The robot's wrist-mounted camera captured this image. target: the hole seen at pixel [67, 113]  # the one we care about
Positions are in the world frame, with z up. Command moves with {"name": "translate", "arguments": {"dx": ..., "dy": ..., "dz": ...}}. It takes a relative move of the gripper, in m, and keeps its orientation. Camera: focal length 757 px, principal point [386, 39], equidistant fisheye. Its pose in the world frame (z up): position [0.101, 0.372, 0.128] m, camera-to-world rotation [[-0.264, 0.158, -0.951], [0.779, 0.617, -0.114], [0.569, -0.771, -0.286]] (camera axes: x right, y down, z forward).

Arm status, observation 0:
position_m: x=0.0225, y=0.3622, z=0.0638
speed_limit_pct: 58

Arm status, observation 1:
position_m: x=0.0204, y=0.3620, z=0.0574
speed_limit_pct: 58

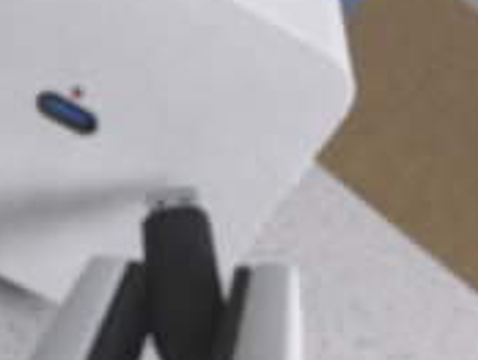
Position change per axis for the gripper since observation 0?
x=-0.0021, y=-0.0002, z=-0.0064
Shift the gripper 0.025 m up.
{"name": "translate", "arguments": {"dx": 0.0000, "dy": 0.0000, "dz": 0.0250}}
